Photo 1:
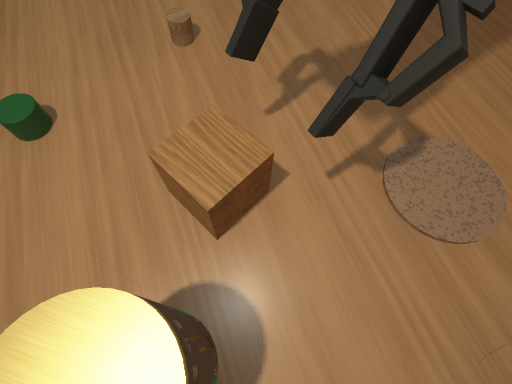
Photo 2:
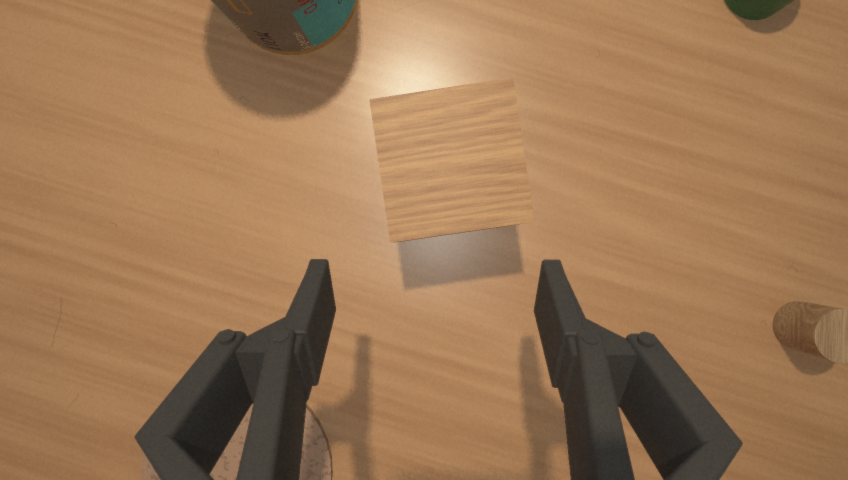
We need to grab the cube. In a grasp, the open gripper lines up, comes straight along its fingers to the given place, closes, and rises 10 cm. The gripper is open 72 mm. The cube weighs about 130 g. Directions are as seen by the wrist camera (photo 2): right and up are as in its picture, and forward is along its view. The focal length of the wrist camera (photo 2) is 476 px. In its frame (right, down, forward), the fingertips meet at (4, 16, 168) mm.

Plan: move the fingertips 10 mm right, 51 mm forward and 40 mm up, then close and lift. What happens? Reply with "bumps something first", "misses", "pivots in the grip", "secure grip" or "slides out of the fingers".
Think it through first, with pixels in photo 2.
Open fingertips: (376, 187) and (533, 187)
Their height above the table: 40 mm
Way in: clear.
The fingers overlap it by 31 mm from their tips.
Width at the pads: 64 mm
Once gripped, the pads press on it about 5° from head-on.
Weight: about 130 g
Center of mass: (449, 170)
The pads can hold that.
Answer: secure grip

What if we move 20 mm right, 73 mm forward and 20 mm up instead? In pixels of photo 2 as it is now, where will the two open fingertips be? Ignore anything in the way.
(400, 233) and (542, 233)

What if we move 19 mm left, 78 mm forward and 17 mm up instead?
(324, 238) and (463, 238)
